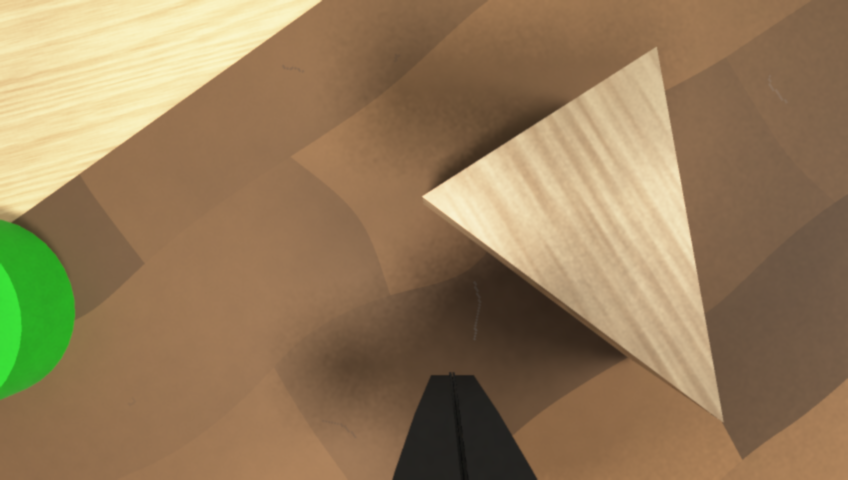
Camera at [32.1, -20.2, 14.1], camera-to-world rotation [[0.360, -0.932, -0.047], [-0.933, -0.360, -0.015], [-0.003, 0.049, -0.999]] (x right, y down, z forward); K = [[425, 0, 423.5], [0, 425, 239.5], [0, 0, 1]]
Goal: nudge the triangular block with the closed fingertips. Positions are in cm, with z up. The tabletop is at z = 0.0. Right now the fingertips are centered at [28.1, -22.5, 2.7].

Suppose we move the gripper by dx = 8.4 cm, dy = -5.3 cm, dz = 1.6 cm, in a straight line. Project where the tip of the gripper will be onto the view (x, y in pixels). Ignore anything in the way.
[807, 159]

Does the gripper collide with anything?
Yes.

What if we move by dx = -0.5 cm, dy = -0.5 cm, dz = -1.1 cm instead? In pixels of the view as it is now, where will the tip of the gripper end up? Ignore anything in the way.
[460, 392]

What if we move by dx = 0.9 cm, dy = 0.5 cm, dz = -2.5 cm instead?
[443, 328]

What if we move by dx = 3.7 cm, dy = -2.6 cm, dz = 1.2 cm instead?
[609, 306]
